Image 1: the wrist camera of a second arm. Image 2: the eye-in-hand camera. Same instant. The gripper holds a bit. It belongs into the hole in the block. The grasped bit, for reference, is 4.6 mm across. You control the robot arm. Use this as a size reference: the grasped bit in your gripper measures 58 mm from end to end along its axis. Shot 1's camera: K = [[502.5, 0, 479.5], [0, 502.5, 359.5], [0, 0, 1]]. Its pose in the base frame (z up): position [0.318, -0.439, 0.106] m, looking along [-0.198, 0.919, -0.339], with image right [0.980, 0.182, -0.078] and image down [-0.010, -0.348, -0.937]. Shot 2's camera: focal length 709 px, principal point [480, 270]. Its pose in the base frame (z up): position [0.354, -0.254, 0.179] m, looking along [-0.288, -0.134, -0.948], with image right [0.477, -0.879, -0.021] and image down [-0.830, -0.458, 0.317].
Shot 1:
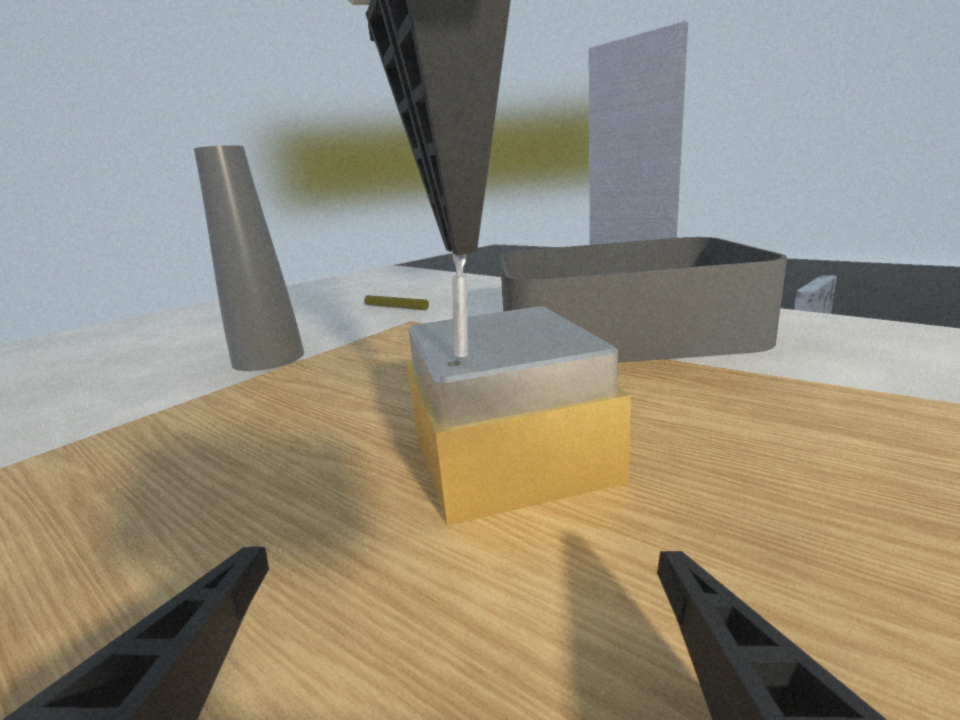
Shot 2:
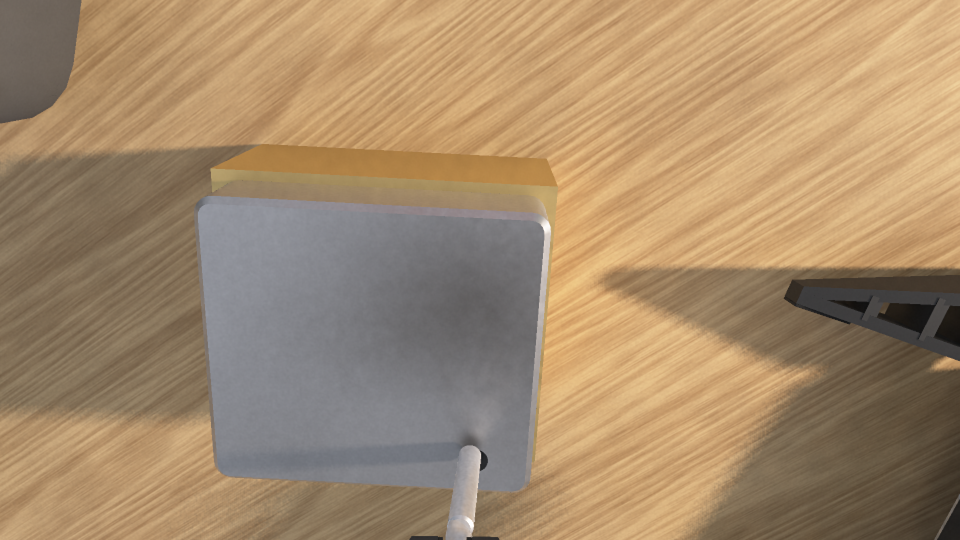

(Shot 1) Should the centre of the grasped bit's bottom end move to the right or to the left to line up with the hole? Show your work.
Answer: Leading end at [460, 356], hole at [454, 363]
Gap along the axis ≈ 1.7 mm
Pushed straight in, it lands at [461, 361]
Its miss has a component of 7.2 px to the right
Scale that way ≈ 3.07 px/mm
Offset = 7.2 / 3.07 = 2.3 mm
Final answer: left

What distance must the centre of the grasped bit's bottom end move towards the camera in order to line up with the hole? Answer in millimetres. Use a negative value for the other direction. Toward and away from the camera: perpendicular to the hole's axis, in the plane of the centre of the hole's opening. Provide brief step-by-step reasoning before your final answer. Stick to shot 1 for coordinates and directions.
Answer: Shot 1: leading end at [460, 356], hole at [454, 363]
Shot 2: leading end at [470, 454], hole at [474, 460]
Let g be the gap along the axis, d the offset away from shot 1's camera, and s the offset to the right in shot 1
s ≈ 2.4 mm
In shot 1 it looks 2.1 mm out along the axis: 0.94 g + 0.34 d = 2.1
In shot 2 it looks -1.0 mm across the axis (right is positive): -0.98 d + 0.19 s = -1.0
Solving: g = 1.7 mm, d = 1.5 mm
Final answer: +1.5

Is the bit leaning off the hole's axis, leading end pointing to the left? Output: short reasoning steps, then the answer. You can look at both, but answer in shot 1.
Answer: Leading end at [460, 356]
30 mm back along its center line: [459, 263]
If it were straight, that would be at [451, 264]
The difference has a component of 7.8 px to the right
At about 3.25 px/mm, that's 7.8 / 3.25 = 2.4 mm
Its tail end leans asin(2.4 / 30) = 5° that way, so its leading end points to the left
Final answer: yes

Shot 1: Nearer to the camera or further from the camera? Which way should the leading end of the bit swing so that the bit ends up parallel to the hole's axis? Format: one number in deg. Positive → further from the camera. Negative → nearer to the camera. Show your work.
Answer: Leading end at [460, 356]
30 mm back along its center line: [459, 263]
If it were straight, that would be at [451, 264]
The difference has a component of 0.8 px further from the camera
At about 0.51 px/mm, that's 0.8 / 0.51 = 1.6 mm
Its tail end leans asin(1.6 / 30) = 3° that way, so its leading end points nearer to the camera
Final answer: +3
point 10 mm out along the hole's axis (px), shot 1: [451, 334]
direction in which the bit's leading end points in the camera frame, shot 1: [0.00, 0.96, 0.29]
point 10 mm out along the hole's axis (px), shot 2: [473, 489]
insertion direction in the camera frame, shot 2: [0.02, -0.32, 0.95]
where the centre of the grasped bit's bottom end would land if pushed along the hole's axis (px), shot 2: [470, 449]

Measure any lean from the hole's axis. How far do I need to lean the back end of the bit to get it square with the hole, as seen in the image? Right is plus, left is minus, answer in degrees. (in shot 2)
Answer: 2°

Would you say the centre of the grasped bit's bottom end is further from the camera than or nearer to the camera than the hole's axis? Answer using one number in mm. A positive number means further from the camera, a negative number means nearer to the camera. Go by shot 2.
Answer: -2.6
